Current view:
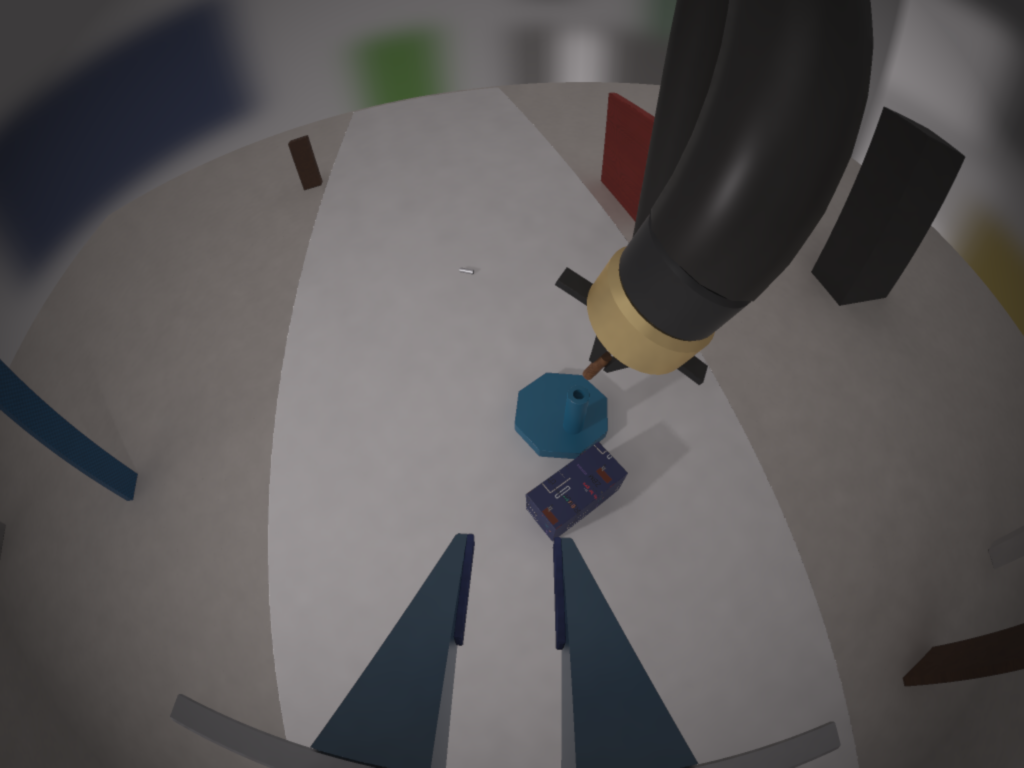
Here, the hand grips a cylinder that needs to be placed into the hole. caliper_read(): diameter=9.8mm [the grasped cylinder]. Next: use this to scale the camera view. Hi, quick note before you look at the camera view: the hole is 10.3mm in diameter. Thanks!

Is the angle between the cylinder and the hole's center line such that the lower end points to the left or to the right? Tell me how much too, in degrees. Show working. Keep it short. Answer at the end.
Lower end at (587, 374)
30 mm back along its center line: (603, 358)
If it were straight, that would be at (592, 351)
The difference has a component of 12.3 px to the right
At about 1.28 px/mm, that's 12.3 / 1.28 = 9.6 mm
Its rear end leans asin(9.6 / 30) = 19° that way, so its lower end points to the left
So: left, 19°
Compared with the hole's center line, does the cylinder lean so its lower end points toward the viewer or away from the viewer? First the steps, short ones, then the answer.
Lower end at (587, 374)
30 mm back along its center line: (603, 358)
If it were straight, that would be at (592, 351)
The difference has a component of 3.1 px toward the viewer
At about 0.98 px/mm, that's 3.1 / 0.98 = 3.2 mm
Its rear end leans asin(3.2 / 30) = 6° that way, so its lower end points away from the viewer
So: away
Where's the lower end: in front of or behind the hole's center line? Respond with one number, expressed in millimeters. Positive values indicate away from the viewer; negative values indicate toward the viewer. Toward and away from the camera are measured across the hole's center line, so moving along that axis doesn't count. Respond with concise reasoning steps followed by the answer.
Lower end at (587, 374), hole at (578, 394)
Gap along the axis ≈ 14.4 mm
Pushed straight in, it lands at (586, 384)
Its miss has a component of 11.1 px away from the viewer
Scale that way ≈ 0.96 px/mm
Offset = 11.1 / 0.96 = 11.6 mm
So: 11.6
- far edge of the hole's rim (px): (579, 389)
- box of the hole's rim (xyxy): [572, 389, 584, 399]
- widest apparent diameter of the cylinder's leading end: 12 px
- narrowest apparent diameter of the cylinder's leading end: 9 px
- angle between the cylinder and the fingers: 0°
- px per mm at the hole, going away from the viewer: 1.0
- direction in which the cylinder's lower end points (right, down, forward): [-0.25, 0.40, 0.88]
